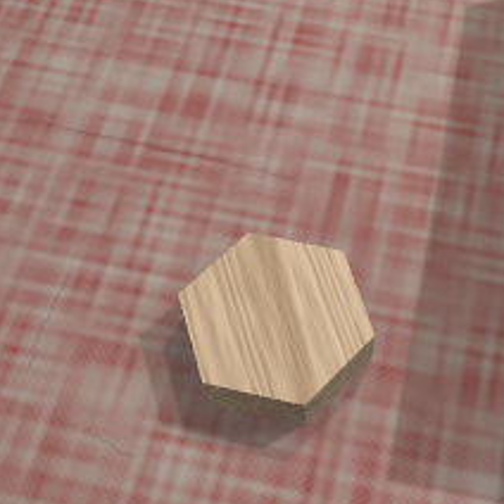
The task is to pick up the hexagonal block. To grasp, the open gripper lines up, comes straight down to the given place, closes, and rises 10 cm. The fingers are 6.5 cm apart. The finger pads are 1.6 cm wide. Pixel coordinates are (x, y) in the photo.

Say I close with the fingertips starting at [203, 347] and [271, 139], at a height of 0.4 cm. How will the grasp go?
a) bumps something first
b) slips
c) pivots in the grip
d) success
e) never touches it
a
